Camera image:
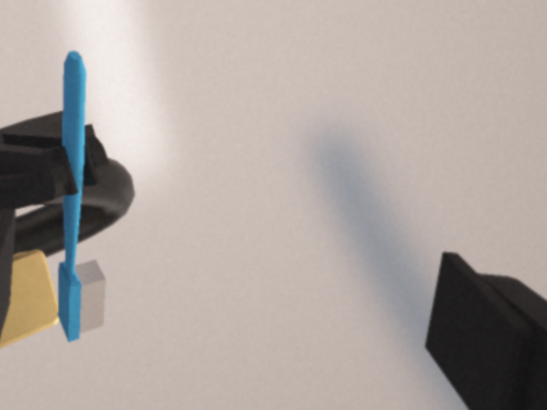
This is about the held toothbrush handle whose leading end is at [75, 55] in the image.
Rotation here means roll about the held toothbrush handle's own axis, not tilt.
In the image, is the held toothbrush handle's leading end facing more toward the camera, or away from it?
toward
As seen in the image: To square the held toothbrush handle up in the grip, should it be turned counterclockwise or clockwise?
counterclockwise
